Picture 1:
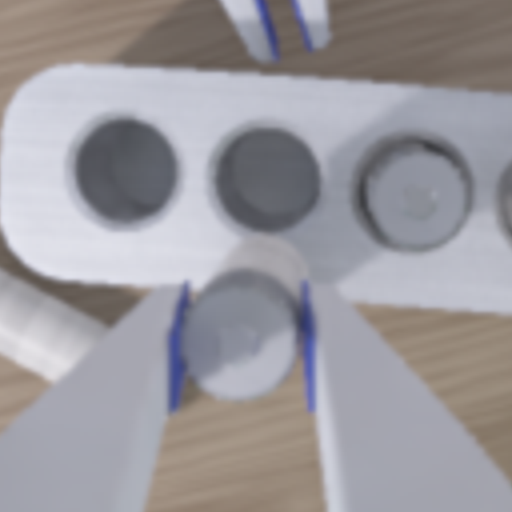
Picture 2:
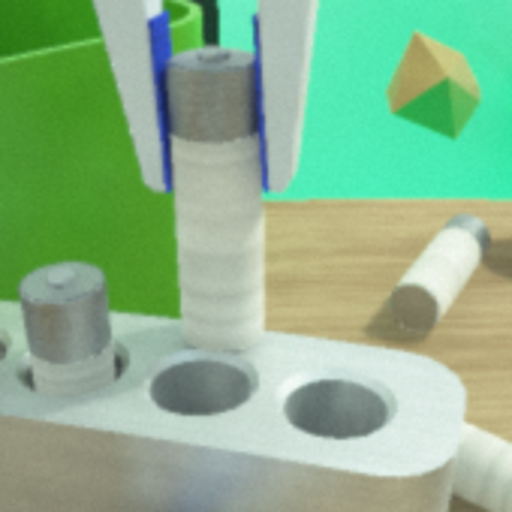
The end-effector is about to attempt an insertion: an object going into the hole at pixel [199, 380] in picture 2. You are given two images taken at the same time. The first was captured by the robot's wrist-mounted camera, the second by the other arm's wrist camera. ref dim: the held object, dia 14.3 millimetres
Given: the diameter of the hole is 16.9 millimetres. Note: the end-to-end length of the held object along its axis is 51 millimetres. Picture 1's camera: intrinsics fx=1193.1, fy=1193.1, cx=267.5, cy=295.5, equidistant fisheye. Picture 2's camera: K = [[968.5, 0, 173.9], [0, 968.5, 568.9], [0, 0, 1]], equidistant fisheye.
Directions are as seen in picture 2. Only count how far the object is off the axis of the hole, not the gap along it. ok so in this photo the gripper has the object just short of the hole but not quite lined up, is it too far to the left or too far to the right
too far to the right

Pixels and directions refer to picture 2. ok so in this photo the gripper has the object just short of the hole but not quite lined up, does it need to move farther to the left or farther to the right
farther to the left

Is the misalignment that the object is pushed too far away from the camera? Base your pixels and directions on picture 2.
Yes

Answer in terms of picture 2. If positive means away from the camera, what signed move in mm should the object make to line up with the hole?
-15.0 mm
